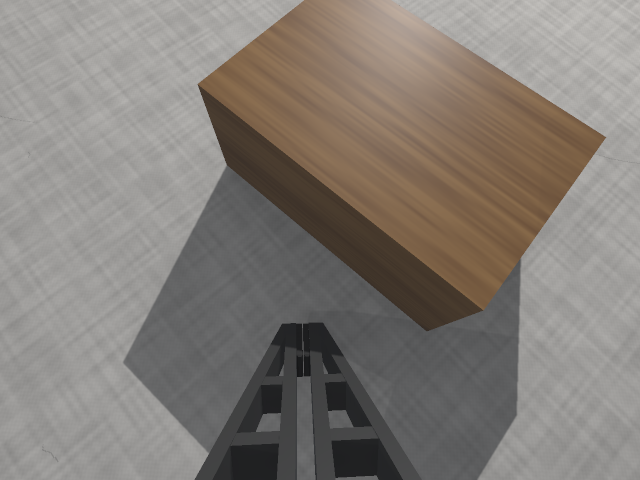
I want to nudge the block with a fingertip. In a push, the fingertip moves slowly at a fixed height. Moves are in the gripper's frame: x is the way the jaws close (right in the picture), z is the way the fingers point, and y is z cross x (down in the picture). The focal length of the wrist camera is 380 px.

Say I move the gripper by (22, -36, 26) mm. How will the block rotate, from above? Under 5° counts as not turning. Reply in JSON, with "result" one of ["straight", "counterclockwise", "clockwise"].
{"result": "straight"}

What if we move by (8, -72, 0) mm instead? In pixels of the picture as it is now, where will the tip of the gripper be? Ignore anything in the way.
(330, 64)

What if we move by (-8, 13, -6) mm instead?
(276, 385)
